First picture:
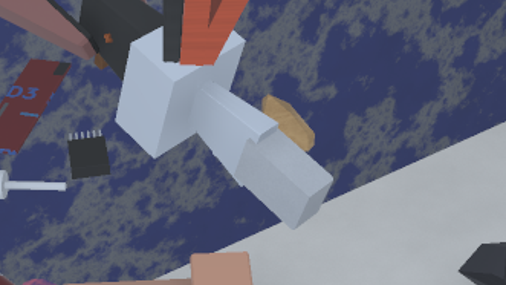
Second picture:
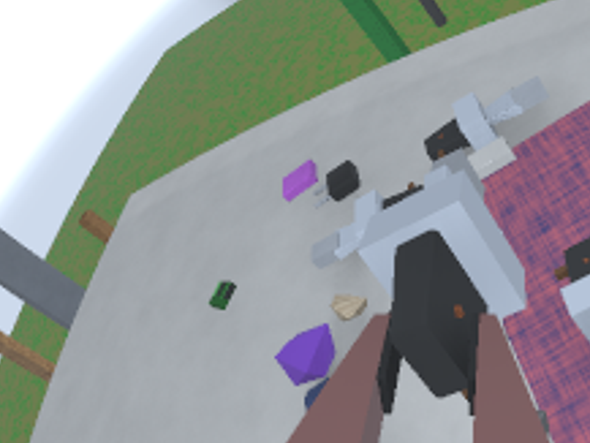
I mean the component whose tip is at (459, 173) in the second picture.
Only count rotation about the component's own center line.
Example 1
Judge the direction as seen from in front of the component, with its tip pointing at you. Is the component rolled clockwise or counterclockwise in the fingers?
Clockwise
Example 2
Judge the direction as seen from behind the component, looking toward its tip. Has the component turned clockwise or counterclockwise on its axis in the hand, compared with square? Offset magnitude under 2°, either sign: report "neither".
Counterclockwise
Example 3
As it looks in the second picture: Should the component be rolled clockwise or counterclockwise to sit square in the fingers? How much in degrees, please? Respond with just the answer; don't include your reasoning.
Clockwise, 28°
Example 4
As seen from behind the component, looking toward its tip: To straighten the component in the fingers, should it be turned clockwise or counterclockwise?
Clockwise
